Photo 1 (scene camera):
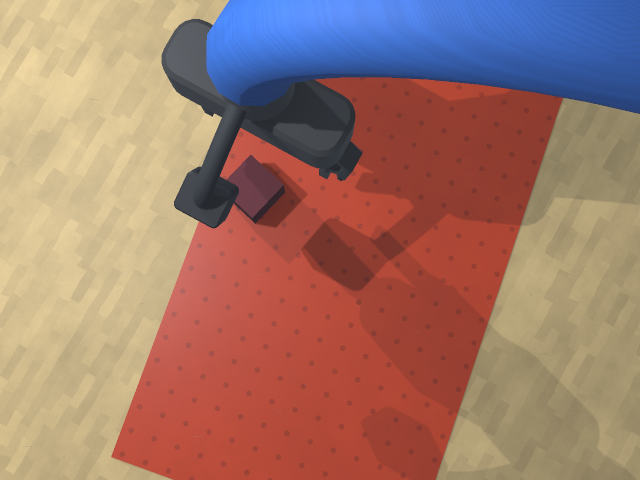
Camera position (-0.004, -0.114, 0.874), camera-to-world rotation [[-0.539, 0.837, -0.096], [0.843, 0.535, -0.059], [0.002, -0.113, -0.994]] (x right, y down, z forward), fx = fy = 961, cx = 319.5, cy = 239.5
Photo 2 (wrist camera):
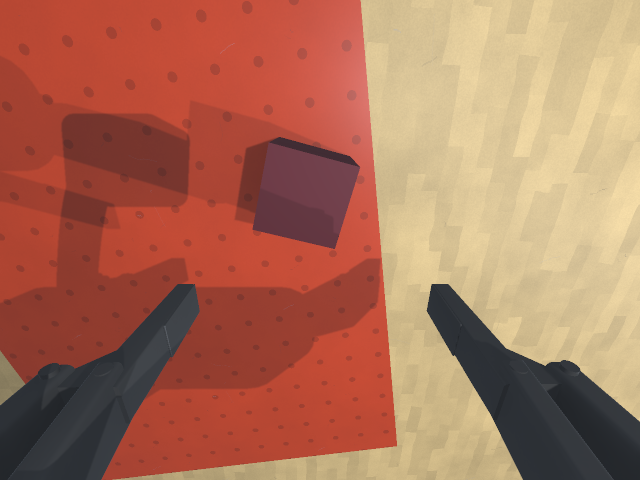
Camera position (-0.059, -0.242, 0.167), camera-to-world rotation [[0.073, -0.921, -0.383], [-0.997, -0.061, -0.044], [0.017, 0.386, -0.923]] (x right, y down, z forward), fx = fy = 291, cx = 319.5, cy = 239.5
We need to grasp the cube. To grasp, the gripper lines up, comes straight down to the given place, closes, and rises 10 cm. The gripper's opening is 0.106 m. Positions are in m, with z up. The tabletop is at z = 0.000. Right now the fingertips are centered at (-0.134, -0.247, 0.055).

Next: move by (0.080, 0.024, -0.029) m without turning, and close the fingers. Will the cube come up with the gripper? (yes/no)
no

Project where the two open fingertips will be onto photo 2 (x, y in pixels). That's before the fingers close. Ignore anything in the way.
(149, 102) and (390, 105)

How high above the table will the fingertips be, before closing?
0.025 m

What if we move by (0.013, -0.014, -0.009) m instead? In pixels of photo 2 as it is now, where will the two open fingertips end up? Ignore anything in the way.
(233, 264) and (457, 265)

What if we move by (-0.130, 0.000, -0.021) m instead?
(225, 438) and (377, 437)

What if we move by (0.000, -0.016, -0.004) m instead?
(235, 294) and (458, 294)

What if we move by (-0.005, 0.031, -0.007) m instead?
(137, 294) and (358, 294)

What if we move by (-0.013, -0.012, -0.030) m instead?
(240, 287) and (425, 287)

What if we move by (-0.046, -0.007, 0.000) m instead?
(218, 373) and (422, 372)
